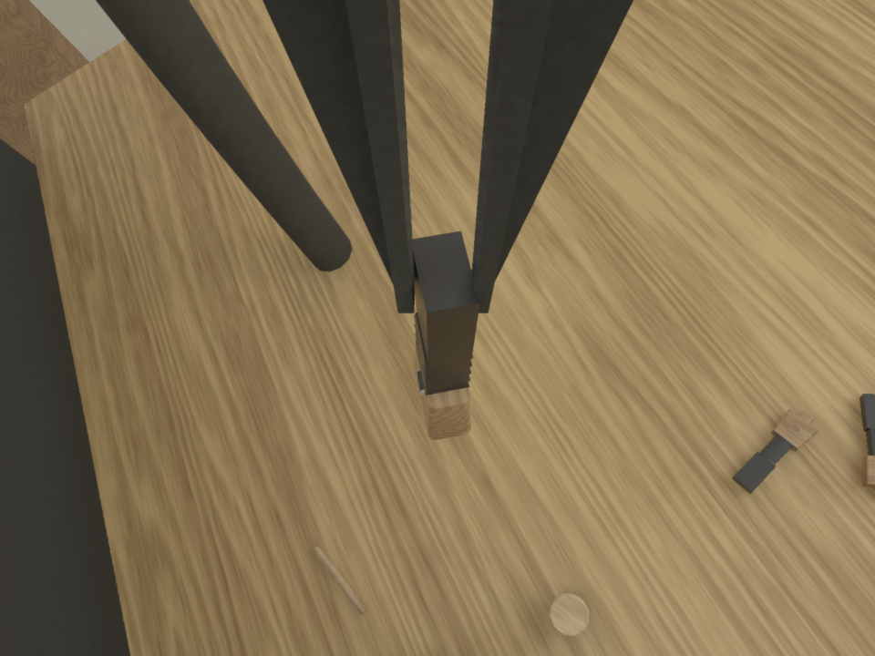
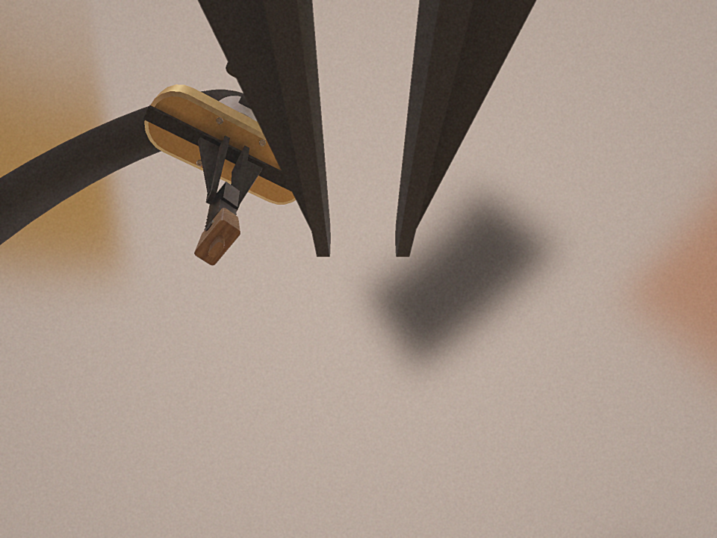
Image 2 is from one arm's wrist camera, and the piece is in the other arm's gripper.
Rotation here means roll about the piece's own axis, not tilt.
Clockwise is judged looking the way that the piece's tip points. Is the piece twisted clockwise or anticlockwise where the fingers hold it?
anticlockwise
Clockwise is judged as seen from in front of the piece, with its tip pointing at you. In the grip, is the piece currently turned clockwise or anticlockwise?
clockwise
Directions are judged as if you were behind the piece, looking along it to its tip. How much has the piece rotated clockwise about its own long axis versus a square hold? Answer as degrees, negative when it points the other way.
-11
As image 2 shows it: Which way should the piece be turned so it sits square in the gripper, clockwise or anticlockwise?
anticlockwise
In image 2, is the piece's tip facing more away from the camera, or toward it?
toward
